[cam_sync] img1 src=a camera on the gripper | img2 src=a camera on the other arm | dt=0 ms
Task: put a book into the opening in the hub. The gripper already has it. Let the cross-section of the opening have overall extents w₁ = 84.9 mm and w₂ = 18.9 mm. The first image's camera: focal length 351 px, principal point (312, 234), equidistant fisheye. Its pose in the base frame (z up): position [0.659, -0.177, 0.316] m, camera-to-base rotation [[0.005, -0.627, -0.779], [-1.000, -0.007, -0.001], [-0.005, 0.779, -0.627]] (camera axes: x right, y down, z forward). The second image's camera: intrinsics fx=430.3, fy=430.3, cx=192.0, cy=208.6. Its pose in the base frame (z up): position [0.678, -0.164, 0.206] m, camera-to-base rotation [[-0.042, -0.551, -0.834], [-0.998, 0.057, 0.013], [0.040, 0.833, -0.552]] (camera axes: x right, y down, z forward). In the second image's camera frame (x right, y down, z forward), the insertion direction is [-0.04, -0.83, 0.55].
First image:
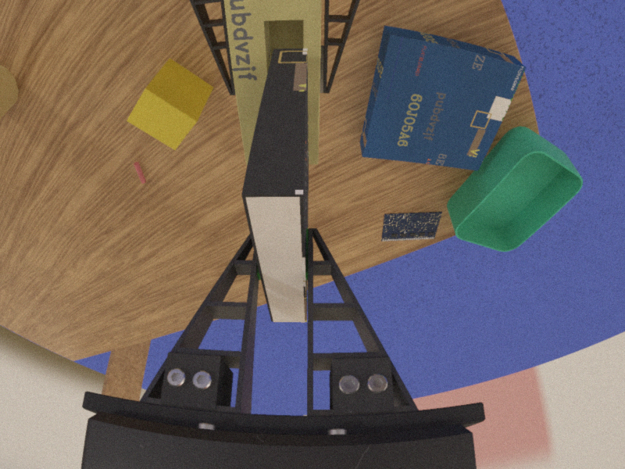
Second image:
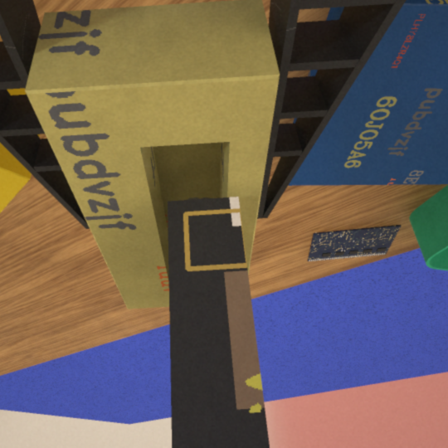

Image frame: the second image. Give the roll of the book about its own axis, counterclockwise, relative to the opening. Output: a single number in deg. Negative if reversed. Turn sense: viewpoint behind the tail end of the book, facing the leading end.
+0.3
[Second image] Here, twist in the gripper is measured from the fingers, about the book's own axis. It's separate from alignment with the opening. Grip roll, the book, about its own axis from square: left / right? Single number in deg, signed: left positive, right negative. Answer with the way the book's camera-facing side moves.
0.0
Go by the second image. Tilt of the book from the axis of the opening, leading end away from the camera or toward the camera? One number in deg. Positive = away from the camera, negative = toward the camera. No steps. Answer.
-1.0
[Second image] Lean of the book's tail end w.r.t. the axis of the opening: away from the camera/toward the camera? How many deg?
Away, 1.0°
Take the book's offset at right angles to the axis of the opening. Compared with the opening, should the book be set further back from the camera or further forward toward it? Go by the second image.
Further forward
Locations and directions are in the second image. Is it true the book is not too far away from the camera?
No
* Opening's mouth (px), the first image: (286, 94)
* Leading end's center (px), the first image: (293, 117)
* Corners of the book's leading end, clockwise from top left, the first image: (273, 48), (307, 48), (308, 171), (282, 172)
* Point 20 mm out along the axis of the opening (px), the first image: (284, 113)
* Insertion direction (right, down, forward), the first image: [0.00, -0.78, 0.63]
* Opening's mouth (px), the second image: (193, 242)
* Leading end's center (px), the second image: (206, 272)
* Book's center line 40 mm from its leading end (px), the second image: (216, 413)
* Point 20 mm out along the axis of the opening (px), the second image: (196, 308)
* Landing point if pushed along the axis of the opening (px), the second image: (205, 260)
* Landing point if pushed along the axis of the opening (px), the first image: (293, 113)
